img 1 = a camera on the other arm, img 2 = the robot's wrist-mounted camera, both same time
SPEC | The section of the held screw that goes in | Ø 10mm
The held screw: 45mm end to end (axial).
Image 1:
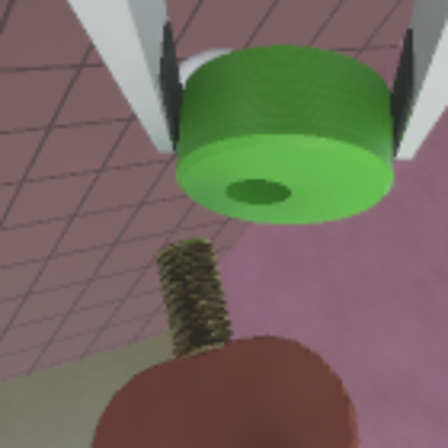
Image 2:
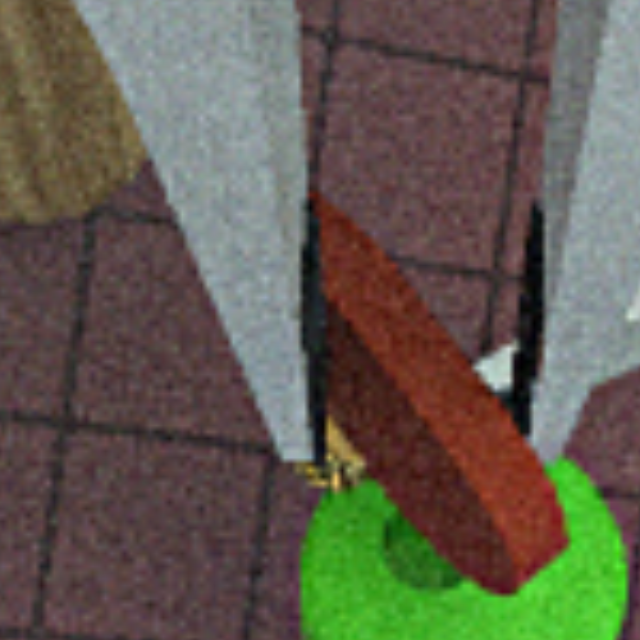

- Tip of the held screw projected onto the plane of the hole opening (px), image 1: [188, 202]
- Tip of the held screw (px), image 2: [337, 444]
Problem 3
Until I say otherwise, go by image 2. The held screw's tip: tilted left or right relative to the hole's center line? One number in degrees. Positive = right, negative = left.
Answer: -10
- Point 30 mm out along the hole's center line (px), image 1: [250, 382]
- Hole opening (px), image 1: [258, 192]
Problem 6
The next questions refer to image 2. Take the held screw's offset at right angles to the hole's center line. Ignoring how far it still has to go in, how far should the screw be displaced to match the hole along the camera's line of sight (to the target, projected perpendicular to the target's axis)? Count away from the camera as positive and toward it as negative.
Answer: -6.6 mm
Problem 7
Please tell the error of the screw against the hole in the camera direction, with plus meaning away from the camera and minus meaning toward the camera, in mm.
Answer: +6.6 mm
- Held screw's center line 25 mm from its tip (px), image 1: [215, 404]
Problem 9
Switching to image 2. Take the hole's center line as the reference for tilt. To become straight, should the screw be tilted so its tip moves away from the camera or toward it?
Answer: It should be tilted so its tip moves toward the camera.
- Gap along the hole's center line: 8.2 mm
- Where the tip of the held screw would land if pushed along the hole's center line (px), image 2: [335, 471]
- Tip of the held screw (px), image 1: [184, 250]
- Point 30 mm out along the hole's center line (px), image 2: [452, 441]
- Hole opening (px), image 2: [430, 543]
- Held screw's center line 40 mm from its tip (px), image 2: [415, 375]
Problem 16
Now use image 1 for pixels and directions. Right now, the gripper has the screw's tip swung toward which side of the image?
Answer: Left
